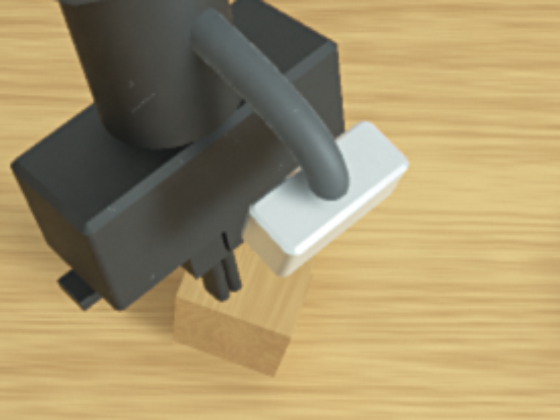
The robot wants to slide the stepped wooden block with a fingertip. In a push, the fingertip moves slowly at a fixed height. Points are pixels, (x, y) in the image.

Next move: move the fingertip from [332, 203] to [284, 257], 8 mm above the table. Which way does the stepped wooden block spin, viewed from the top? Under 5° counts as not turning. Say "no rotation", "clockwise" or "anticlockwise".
no rotation
